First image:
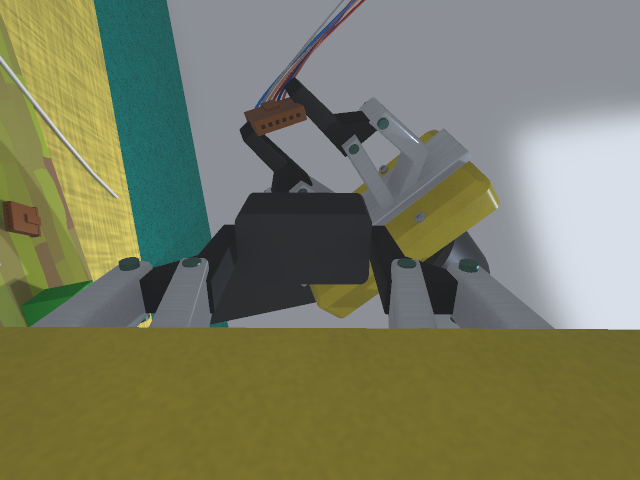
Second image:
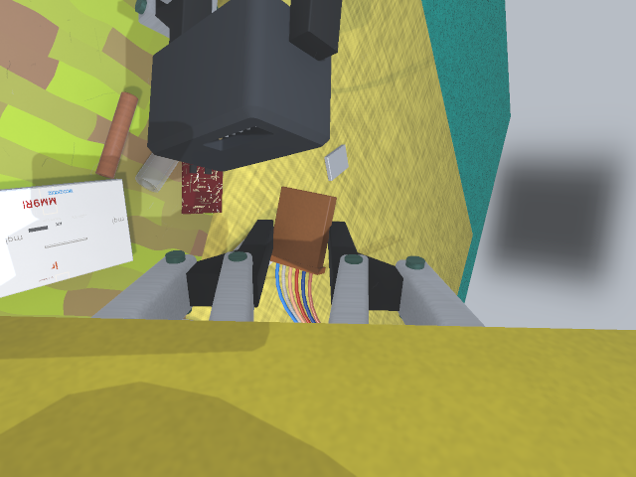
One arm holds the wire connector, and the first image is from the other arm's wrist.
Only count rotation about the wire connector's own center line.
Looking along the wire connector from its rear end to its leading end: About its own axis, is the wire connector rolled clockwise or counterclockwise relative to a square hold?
counterclockwise
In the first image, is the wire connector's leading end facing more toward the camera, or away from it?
toward
